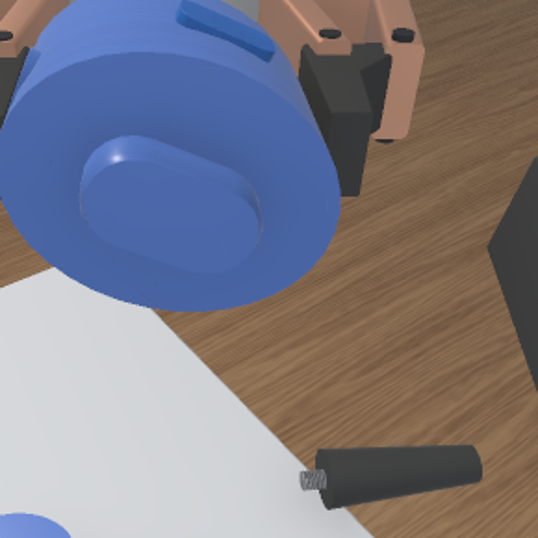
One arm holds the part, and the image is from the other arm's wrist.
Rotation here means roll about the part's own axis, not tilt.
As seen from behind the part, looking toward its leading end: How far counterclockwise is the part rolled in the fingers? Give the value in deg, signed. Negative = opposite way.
24
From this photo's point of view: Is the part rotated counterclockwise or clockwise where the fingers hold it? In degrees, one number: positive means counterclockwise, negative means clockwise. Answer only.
-24
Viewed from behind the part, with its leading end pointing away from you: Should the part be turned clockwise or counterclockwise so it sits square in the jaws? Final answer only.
clockwise
